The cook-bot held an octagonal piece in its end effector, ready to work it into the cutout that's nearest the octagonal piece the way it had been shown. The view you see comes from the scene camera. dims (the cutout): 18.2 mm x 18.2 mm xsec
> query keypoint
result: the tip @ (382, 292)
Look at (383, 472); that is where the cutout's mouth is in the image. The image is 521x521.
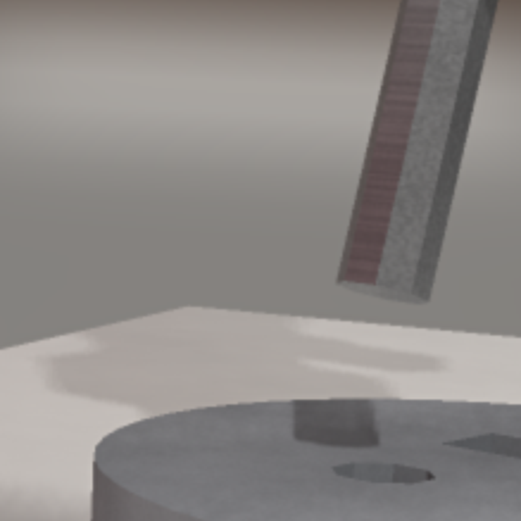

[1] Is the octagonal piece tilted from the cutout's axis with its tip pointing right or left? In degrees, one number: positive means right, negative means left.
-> -9
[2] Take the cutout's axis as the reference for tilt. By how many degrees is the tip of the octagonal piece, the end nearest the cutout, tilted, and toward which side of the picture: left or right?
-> 9° to the left
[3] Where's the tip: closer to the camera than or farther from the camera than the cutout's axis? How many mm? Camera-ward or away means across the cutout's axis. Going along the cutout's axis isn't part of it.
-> Can't tell exactly from this view: probably between 10.0 mm closer and 0.0 mm. I'd look again from closer, or from another side.
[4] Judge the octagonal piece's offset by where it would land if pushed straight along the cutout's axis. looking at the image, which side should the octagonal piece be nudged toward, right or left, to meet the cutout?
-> right
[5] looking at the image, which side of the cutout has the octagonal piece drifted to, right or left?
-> left
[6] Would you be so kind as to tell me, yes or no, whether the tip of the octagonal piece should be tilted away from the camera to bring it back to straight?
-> Yes
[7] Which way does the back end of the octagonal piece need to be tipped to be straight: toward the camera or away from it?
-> The back end needs to be tipped toward the camera.
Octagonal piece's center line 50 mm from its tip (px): (444, 18)
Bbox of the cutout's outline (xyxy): [331, 462, 434, 483]
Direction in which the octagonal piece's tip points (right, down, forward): [-0.22, 0.97, 0.00]
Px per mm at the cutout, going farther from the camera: 1.0
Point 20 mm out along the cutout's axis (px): (391, 364)
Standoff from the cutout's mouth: 33.2 mm
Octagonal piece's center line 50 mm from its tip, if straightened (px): (403, 2)
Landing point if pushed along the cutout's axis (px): (368, 475)
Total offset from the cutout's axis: 4.5 mm
